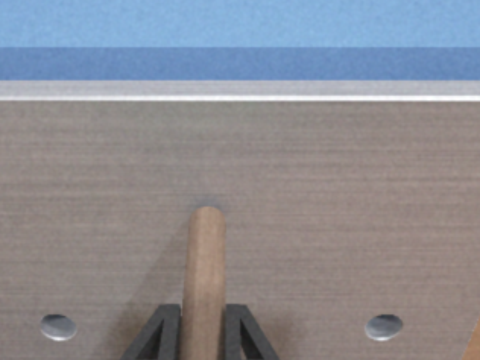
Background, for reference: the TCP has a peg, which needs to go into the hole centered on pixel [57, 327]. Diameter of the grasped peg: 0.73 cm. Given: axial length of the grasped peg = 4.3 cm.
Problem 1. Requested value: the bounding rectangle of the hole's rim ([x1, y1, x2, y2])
[39, 315, 75, 339]
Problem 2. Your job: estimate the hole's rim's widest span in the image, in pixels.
37 px
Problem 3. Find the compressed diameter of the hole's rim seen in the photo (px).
23 px
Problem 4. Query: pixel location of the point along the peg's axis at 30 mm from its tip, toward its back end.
[202, 333]
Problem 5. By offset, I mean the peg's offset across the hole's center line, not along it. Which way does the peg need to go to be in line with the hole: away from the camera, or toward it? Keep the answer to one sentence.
It needs to go away from the camera.
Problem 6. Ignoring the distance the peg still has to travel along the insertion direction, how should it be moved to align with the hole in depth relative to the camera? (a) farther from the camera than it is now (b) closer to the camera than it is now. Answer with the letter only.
a
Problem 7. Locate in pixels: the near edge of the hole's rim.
[58, 315]
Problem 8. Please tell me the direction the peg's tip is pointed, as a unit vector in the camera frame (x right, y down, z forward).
[0.00, -0.66, 0.75]
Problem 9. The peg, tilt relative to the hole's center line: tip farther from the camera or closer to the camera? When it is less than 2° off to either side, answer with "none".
none
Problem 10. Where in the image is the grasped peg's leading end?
[207, 221]
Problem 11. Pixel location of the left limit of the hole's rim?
[39, 324]
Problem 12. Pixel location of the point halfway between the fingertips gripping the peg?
[203, 314]
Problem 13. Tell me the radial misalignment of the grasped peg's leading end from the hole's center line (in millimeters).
50 mm
